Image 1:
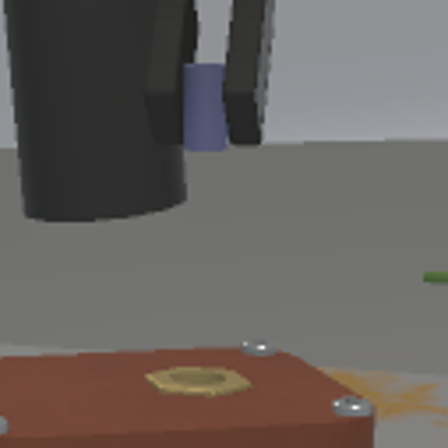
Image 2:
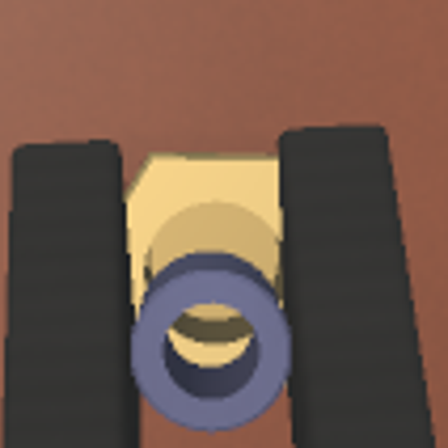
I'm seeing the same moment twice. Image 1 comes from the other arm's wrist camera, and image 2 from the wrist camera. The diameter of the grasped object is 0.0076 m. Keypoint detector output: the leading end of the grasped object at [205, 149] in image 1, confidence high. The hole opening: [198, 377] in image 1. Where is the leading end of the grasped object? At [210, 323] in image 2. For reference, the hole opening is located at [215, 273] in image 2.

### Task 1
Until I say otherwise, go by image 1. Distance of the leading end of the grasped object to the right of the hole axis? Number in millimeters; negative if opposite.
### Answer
0.5
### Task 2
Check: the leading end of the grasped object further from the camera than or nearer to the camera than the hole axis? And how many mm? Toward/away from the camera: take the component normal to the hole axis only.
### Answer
0.4 mm nearer
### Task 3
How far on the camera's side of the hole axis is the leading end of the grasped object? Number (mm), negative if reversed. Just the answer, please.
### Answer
0.4
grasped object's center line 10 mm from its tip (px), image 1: [206, 89]
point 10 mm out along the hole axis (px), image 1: [199, 321]
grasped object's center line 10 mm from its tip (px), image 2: [210, 342]
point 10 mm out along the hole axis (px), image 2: [216, 284]
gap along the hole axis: 39.9 mm
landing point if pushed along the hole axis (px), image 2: [207, 267]
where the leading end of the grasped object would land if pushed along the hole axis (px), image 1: [200, 378]
